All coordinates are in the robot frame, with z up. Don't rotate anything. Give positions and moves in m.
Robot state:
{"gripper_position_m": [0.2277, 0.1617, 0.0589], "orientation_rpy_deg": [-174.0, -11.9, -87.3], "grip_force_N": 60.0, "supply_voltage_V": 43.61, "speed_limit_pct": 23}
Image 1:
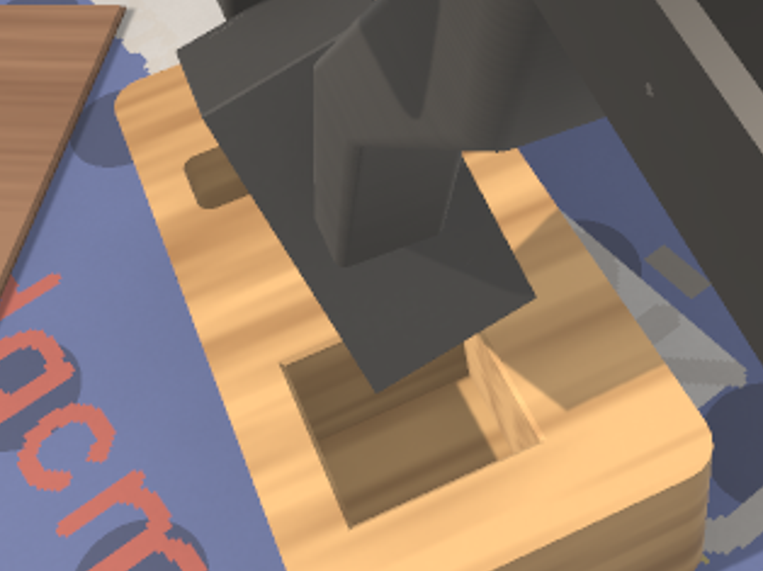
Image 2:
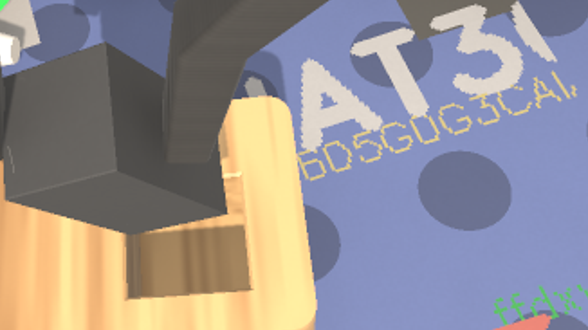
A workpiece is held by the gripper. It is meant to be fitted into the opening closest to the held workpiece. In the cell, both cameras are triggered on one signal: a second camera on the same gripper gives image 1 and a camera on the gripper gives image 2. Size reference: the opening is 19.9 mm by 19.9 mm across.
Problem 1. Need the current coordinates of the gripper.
[0.2277, 0.1617, 0.0589]
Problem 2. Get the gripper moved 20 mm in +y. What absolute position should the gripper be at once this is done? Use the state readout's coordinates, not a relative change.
[0.2277, 0.1817, 0.0589]
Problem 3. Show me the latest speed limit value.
23%
